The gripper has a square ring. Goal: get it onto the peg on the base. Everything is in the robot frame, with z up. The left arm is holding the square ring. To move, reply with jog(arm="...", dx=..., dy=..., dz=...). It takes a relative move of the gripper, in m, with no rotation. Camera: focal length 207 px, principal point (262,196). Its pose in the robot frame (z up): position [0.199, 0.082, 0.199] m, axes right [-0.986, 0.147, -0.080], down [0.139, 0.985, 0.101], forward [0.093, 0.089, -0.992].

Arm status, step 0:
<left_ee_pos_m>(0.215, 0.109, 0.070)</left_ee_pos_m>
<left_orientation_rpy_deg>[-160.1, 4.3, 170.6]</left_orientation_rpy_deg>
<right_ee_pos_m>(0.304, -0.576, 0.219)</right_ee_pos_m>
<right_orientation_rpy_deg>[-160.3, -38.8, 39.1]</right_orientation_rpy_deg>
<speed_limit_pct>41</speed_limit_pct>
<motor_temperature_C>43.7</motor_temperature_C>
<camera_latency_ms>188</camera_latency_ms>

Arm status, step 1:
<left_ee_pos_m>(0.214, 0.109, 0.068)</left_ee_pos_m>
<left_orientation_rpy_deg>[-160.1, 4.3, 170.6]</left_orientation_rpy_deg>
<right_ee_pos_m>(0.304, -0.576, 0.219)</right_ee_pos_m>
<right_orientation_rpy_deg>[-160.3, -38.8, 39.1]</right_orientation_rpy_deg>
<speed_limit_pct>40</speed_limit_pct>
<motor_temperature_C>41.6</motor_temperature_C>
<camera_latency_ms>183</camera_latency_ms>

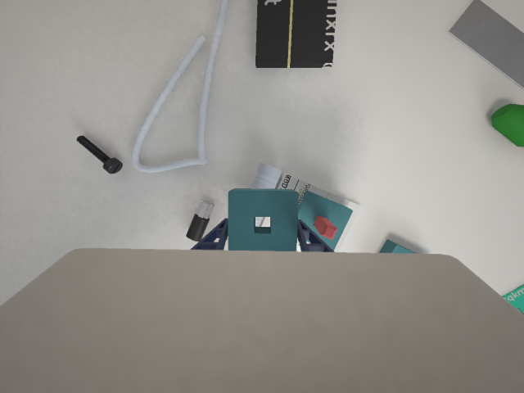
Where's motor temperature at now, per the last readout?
41.6 C

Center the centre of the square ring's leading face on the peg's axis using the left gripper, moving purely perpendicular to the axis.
jog(arm="left", dx=-0.045, dy=0.018, dz=0.000)
